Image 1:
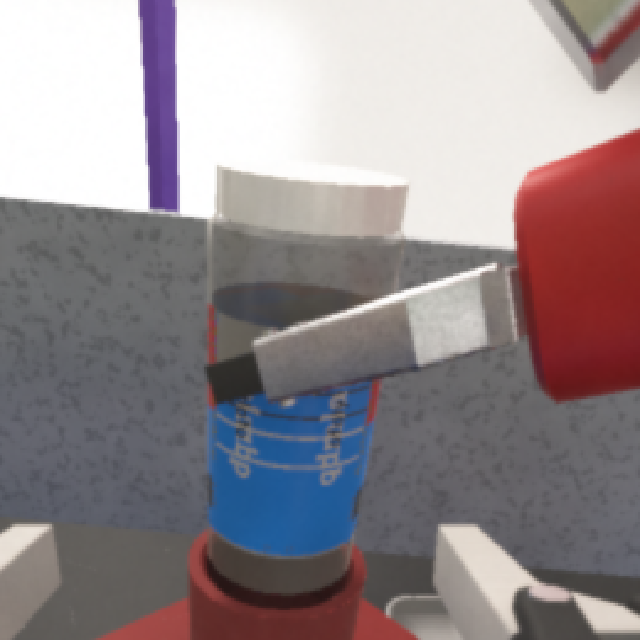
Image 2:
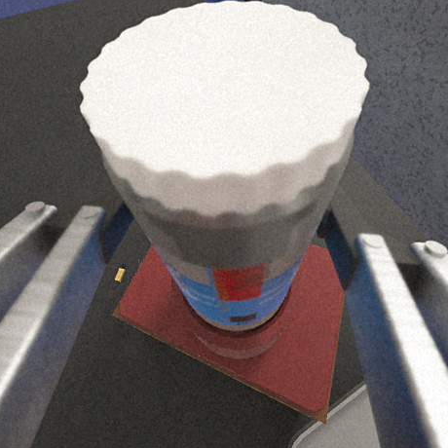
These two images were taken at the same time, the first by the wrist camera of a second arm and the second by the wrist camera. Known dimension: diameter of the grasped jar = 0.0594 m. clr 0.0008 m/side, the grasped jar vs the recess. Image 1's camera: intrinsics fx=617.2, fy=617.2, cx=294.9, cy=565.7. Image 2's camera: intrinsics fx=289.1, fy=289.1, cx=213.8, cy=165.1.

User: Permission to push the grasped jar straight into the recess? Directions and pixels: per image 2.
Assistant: Yes. It's lined up and straight, so guide it straight in.
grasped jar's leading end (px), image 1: [279, 552]
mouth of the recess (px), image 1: [277, 559]
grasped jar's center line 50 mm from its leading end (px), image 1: [288, 443]
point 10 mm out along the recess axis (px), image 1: [279, 539]
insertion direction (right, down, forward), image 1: [-0.09, 0.80, 0.60]
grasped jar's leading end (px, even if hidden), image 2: [234, 272]
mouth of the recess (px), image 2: [234, 273]
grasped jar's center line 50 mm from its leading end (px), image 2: [231, 236]
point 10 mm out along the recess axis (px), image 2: [234, 268]
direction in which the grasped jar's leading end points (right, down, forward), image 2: [0.08, 0.61, 0.79]
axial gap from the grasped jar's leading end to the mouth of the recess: 4 mm
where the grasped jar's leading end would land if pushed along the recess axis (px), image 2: [234, 274]
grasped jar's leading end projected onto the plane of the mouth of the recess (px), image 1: [278, 559]
